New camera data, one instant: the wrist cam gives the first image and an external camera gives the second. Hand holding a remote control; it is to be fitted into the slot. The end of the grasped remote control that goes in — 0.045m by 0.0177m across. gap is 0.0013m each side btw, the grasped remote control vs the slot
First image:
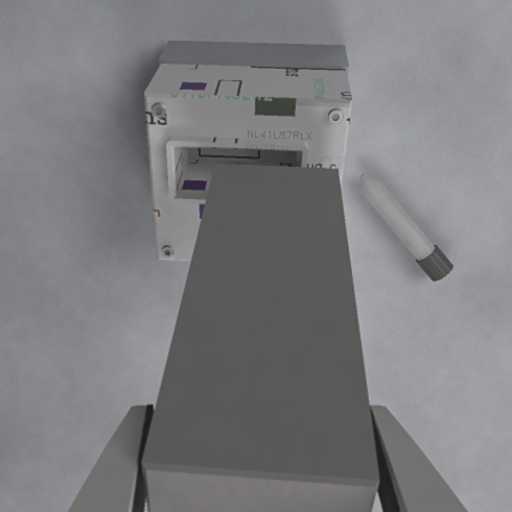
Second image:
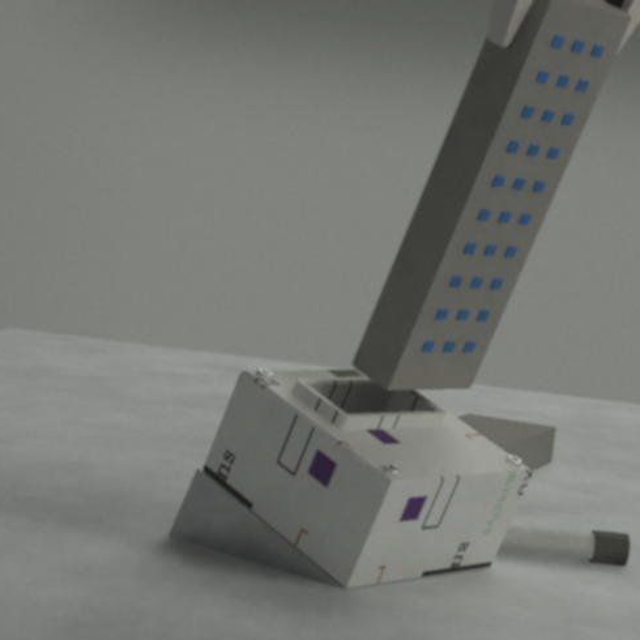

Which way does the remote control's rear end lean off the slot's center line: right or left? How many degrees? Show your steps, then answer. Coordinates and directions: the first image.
Tip at [274, 187]
50 mm back along its center line: [270, 259]
If it were straight, that would be at [270, 259]
The difference has a component of 0.0 px left
At about 3.22 px/mm, that's 0.0 / 3.22 = 0.0 mm
Its rear end leans asin(0.0 / 50) = 0° that way
Answer: 0 degrees
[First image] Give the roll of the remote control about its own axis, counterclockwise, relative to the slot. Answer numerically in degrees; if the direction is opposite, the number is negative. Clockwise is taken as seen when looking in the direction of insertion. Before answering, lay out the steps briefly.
Across its tip, its midline runs from [217, 184] to [332, 189]
Matched to the slot, that would run from [217, 184] to [332, 189]
So it's rolled about 0°
Answer: 0
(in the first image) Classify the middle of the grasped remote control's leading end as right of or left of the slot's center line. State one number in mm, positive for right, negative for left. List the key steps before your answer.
Tip at [274, 187], slot at [236, 175]
Gap along the axis ≈ 7.0 mm
Pushed straight in, it lands at [275, 178]
Its miss has a component of 39.6 px right
Scale that way ≈ 2.6 px/mm
Offset = 39.6 / 2.6 = 15.2 mm
Answer: +15.2
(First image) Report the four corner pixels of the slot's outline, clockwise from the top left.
[173, 147], [300, 152], [296, 201], [175, 196]
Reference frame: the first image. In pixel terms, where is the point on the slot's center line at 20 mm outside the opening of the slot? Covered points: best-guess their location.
[231, 199]
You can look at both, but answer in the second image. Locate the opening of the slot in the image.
[373, 396]
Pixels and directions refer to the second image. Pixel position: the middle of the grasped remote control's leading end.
[411, 378]
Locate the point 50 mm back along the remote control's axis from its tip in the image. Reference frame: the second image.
[467, 246]
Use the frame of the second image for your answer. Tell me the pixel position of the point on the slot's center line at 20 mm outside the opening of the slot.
[395, 343]
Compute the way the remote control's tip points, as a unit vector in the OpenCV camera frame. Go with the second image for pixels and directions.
[-0.37, 0.88, 0.29]
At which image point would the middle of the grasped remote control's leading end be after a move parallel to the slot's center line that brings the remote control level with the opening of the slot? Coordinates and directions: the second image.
[403, 396]
